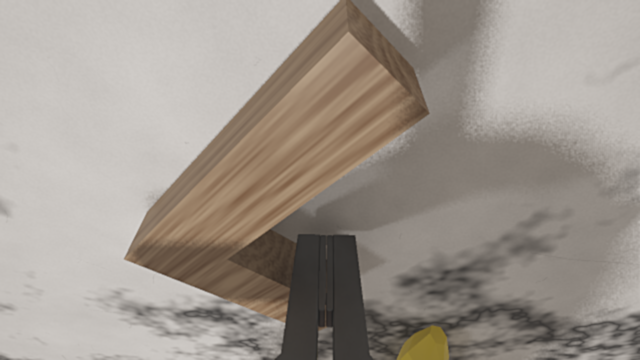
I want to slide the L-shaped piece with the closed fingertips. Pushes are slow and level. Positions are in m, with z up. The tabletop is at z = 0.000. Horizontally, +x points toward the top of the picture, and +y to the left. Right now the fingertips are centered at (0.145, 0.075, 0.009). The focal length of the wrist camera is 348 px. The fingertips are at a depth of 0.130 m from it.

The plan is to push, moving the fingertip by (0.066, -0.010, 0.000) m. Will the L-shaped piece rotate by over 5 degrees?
Yes

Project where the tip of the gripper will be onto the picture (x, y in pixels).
(370, 86)

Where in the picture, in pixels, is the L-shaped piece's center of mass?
(262, 222)
